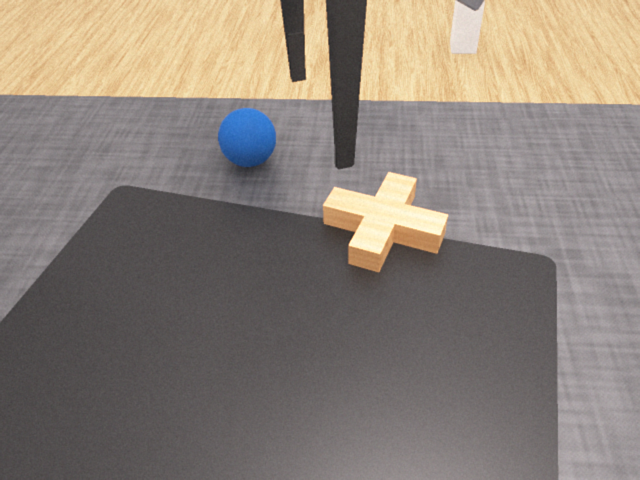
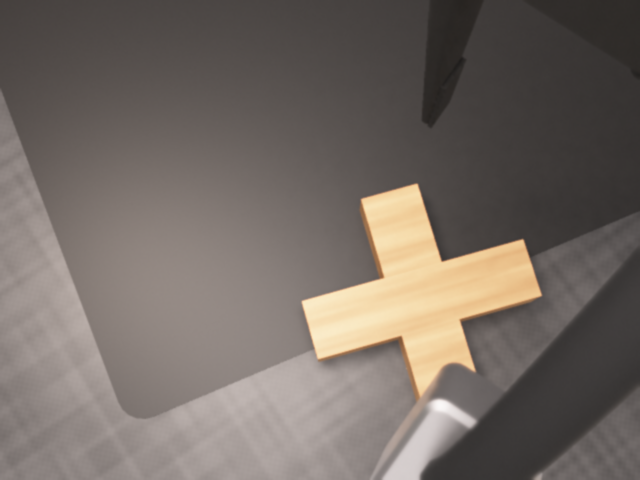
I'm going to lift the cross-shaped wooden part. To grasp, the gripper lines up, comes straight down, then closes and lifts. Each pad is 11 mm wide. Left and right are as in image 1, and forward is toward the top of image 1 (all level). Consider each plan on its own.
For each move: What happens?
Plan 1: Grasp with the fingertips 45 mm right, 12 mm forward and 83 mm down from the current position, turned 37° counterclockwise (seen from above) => A finger hits the cross-shaped wooden part on the way in.
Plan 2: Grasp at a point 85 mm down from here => A finger catches its edge, and pushes it aside.
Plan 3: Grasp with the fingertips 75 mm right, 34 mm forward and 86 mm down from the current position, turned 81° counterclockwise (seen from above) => A finger catches its edge, and pushes it aside.
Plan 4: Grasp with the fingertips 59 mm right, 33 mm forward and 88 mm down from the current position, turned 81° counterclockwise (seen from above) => A finger catches its edge, and pushes it aside.
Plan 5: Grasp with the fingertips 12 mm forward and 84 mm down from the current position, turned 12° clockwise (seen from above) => It slips out as the fingers close.
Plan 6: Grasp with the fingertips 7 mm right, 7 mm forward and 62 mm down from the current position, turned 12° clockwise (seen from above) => The fingers miss it, and close on air.
